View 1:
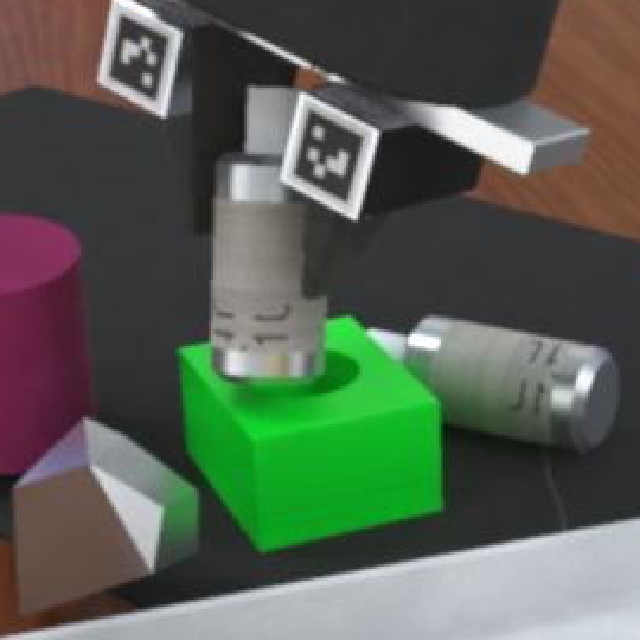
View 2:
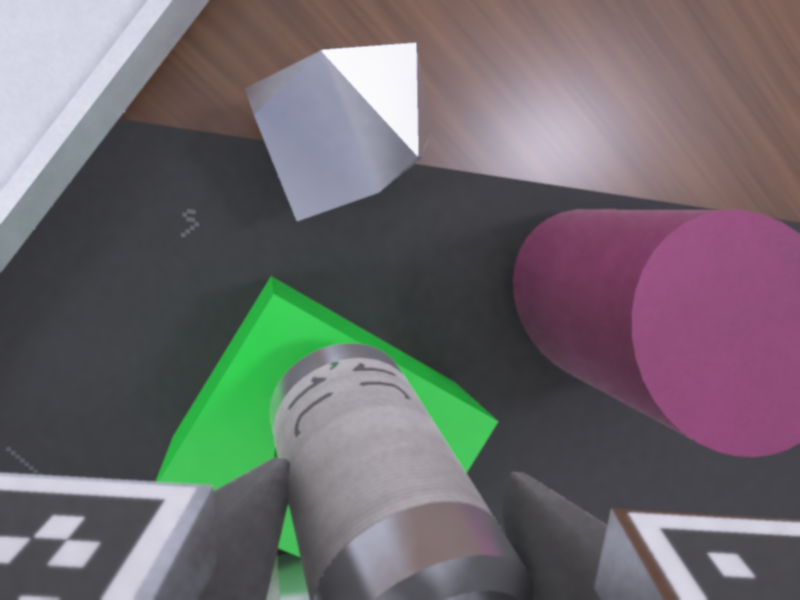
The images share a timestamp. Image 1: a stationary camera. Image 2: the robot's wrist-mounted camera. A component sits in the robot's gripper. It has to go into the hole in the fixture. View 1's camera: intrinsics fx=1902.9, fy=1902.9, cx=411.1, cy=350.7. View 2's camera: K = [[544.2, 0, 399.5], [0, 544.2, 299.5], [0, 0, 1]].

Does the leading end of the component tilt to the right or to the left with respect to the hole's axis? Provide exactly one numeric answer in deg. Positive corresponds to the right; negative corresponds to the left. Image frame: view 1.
-5

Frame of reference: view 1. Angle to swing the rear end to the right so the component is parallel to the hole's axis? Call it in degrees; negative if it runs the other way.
-5

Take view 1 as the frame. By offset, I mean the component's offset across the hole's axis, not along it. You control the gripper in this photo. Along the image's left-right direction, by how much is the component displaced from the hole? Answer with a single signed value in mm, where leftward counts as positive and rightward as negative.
+6 mm

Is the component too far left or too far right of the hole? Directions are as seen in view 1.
left

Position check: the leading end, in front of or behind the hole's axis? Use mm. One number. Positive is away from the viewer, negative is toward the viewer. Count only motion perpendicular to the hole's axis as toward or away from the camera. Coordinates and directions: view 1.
-10

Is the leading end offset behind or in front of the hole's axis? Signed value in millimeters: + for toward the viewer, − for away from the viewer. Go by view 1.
10

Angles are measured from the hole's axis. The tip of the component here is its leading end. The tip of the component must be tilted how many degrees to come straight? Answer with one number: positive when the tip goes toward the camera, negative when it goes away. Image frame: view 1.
-17°

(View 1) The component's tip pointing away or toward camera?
toward
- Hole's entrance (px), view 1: (300, 371)
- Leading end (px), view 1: (267, 379)
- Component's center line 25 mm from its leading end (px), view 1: (271, 246)
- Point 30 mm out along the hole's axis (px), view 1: (292, 226)
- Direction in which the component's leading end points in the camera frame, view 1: [-0.04, 0.99, 0.12]
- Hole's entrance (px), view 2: (344, 457)
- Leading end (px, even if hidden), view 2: (336, 396)
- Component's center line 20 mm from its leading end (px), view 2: (374, 486)
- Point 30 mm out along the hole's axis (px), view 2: (382, 570)
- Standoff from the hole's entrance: 4 mm
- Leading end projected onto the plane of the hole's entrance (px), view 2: (334, 389)
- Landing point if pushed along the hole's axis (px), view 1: (268, 396)

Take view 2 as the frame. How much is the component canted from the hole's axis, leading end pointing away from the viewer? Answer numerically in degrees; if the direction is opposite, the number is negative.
-17

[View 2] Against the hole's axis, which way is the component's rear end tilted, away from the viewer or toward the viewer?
Away

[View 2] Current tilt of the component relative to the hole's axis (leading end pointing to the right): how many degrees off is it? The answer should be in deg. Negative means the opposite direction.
-1
